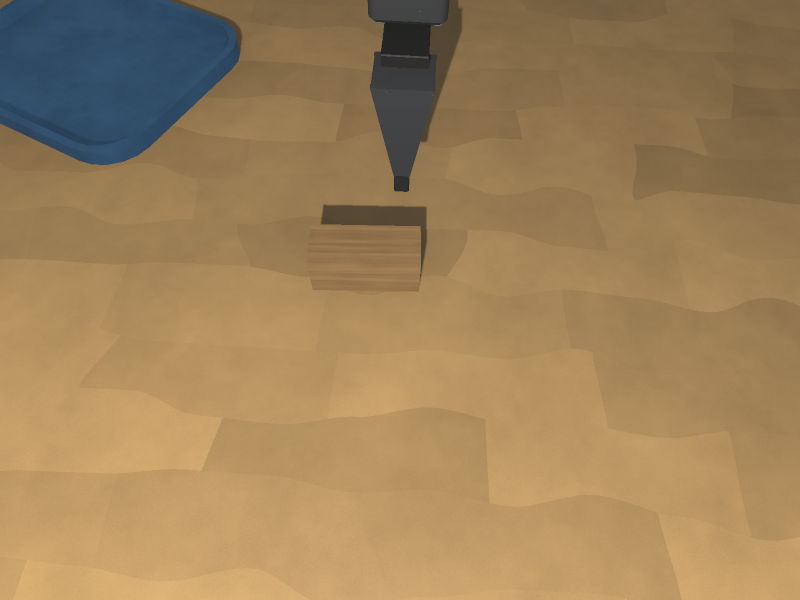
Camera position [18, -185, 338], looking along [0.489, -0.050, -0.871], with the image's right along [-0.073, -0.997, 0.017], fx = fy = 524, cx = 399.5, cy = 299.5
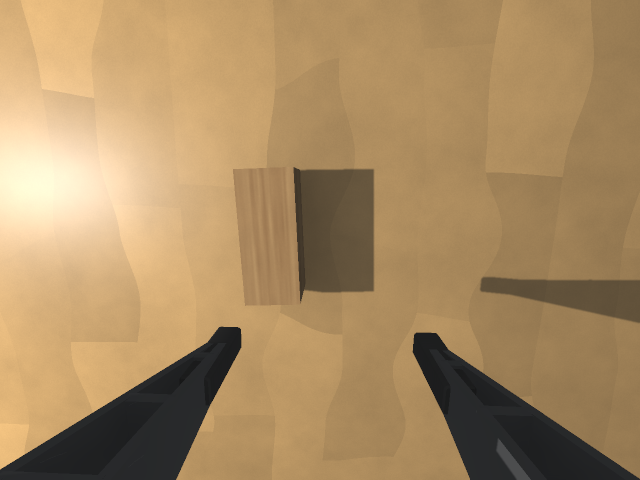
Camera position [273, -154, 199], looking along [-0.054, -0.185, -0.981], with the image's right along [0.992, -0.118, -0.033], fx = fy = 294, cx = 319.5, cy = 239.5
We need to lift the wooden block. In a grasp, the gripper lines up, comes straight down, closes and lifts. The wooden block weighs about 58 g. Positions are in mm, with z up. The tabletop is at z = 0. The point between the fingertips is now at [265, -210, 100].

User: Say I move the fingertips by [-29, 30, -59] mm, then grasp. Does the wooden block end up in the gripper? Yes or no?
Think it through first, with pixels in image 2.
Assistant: Open fingertips: [212, 238] and [326, 240]
Their height above the table: 41 mm
Way in: clear.
Between the pads: nothing. They close 4 mm short of it.
Answer: No
